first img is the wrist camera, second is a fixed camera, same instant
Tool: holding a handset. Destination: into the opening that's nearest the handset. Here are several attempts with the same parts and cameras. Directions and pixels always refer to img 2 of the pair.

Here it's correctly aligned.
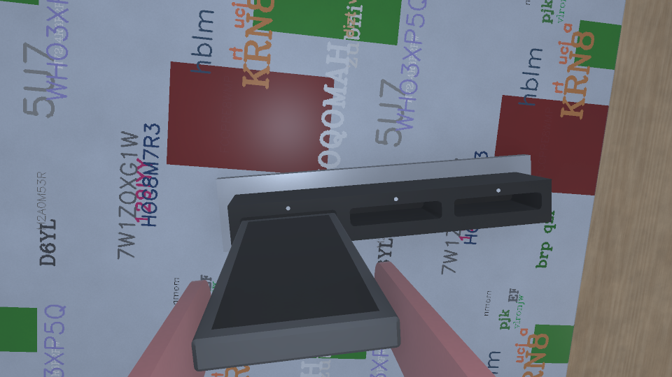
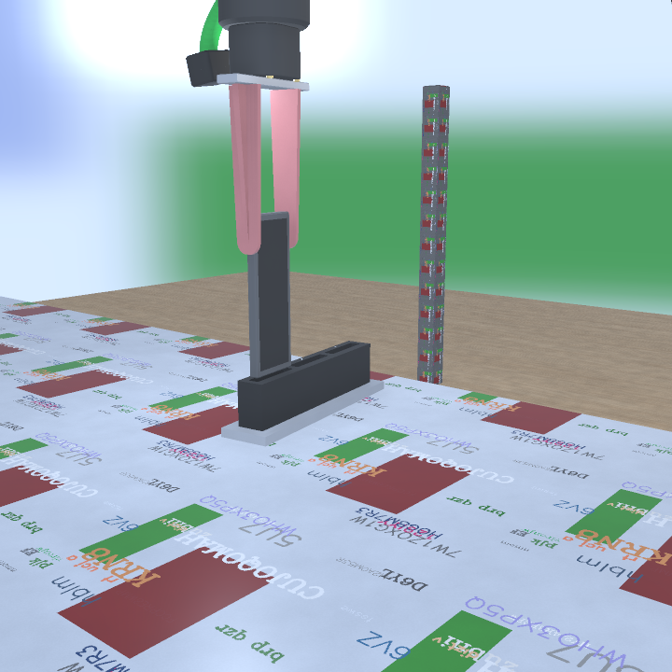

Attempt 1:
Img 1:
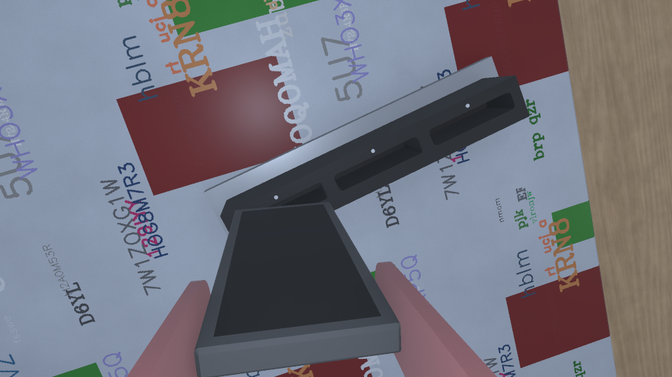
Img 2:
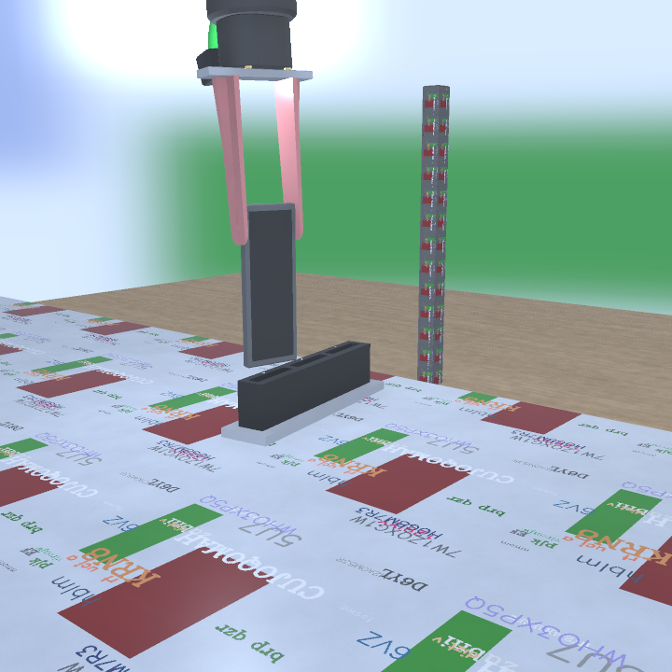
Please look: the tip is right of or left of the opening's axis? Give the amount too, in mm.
0.2 mm left

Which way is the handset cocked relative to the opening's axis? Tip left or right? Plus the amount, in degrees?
0°

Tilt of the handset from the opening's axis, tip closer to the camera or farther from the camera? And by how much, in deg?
0°

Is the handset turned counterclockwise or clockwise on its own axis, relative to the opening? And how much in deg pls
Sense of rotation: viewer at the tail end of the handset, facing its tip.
21° clockwise

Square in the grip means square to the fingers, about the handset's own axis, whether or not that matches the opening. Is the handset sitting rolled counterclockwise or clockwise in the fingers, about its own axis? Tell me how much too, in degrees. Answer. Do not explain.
0°

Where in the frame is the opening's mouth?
(271, 374)

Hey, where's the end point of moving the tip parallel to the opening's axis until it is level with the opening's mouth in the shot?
(271, 374)

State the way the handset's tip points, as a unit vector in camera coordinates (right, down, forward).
[0.00, 0.98, 0.21]

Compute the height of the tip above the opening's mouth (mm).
8.9

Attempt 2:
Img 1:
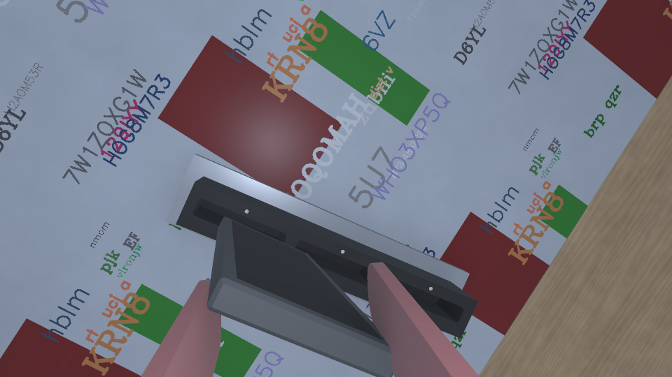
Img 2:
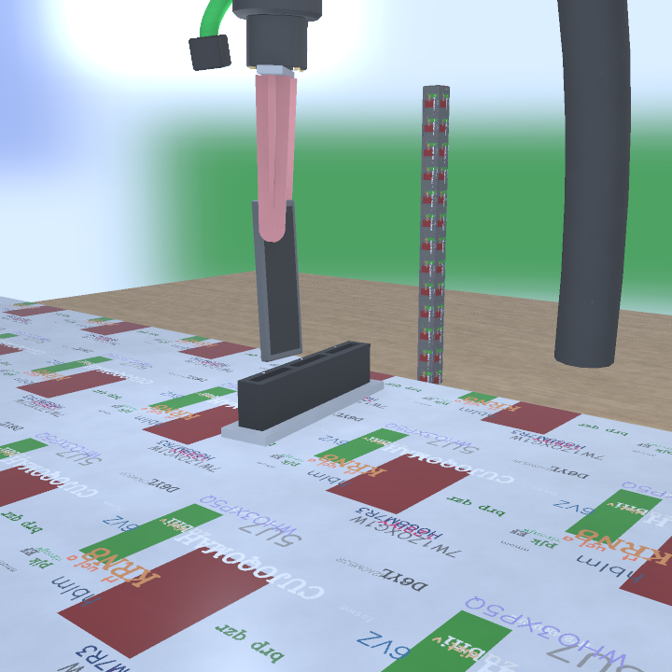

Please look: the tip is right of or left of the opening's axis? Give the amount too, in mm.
9.2 mm right

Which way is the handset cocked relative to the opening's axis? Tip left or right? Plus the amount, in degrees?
2° right

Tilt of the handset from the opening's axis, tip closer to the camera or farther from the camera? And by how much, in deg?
5° closer

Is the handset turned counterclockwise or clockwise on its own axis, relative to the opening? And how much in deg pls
2° clockwise

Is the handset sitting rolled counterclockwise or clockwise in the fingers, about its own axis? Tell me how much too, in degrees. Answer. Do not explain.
31° clockwise

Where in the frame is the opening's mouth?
(271, 374)

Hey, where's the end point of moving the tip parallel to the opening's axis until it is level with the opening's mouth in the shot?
(282, 370)

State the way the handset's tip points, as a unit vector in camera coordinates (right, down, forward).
[0.05, 0.99, 0.13]

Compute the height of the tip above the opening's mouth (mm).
11.2
